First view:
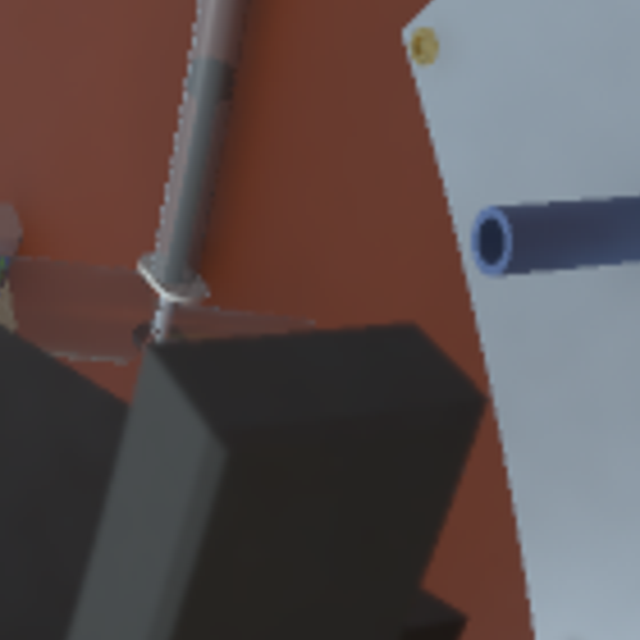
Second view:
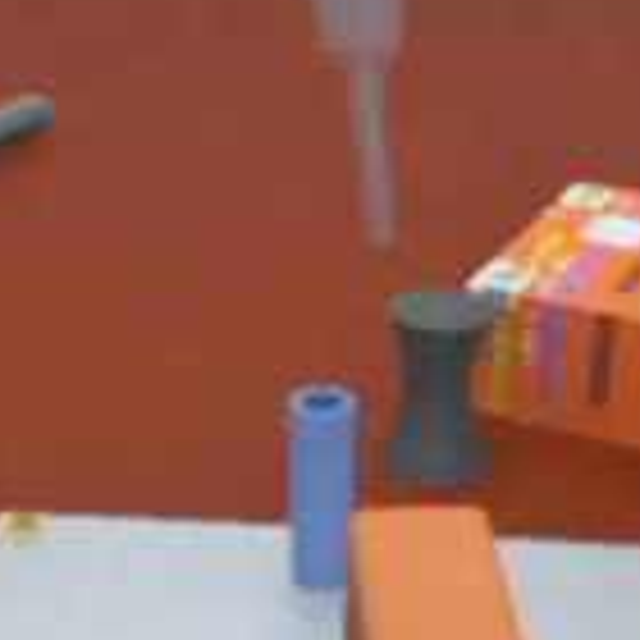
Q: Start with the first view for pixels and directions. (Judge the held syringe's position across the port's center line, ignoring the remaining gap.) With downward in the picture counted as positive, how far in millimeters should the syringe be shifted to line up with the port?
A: -8.9 mm
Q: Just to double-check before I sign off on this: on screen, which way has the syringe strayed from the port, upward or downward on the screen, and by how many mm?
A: Downward, 8.9 mm
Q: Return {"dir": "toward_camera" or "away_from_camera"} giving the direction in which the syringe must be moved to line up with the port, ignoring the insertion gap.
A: {"dir": "toward_camera"}
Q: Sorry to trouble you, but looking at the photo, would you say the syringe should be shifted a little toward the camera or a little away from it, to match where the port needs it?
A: toward
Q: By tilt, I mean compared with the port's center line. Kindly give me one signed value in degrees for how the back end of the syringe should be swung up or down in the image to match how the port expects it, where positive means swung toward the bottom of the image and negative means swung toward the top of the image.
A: +8°
